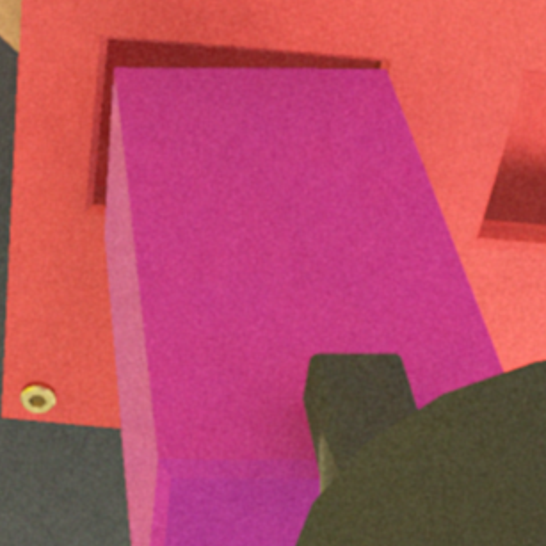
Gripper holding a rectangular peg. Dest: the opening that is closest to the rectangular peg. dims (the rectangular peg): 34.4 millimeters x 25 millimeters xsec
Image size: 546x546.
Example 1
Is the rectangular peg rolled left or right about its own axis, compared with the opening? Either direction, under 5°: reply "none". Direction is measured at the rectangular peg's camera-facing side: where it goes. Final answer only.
none

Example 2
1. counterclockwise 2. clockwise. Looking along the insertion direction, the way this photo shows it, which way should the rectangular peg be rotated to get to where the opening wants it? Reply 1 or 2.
2

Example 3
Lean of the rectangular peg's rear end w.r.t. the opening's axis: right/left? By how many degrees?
right, 6°

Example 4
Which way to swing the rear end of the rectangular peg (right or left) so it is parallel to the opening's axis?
left

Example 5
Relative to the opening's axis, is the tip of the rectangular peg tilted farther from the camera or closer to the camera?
farther

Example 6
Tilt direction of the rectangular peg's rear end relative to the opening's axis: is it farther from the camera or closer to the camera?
closer

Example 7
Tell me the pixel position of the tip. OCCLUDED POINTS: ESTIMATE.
(238, 150)

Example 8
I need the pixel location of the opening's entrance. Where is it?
(230, 140)

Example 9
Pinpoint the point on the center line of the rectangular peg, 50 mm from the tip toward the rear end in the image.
(291, 389)

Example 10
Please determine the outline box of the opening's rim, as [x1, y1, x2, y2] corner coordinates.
[92, 42, 382, 230]

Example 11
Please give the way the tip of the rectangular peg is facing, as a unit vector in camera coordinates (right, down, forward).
[0.00, -0.66, 0.75]

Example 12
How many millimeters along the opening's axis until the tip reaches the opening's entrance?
2.2 mm

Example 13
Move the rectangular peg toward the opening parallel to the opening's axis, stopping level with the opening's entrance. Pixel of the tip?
(238, 141)
